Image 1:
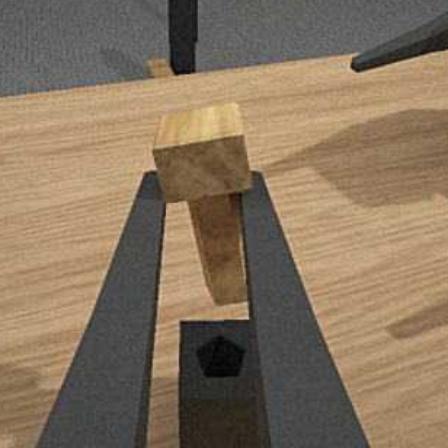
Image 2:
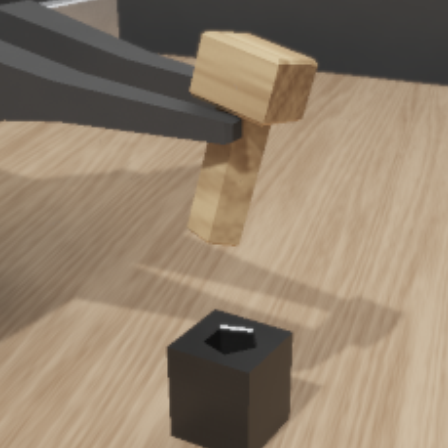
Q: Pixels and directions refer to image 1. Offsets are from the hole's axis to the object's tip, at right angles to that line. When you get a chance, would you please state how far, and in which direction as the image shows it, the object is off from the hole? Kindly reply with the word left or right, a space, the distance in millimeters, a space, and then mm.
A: right 2.9 mm

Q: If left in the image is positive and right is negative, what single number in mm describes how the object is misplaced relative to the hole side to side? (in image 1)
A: -2.9 mm

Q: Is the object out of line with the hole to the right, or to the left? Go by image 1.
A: right

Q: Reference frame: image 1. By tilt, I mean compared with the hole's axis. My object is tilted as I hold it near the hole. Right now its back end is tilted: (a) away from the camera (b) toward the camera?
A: a

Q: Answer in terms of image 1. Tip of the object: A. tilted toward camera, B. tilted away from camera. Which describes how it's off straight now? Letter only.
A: A

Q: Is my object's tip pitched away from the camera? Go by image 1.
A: No.

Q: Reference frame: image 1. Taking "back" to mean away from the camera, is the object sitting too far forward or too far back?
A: too far forward

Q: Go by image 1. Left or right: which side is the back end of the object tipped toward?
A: Left
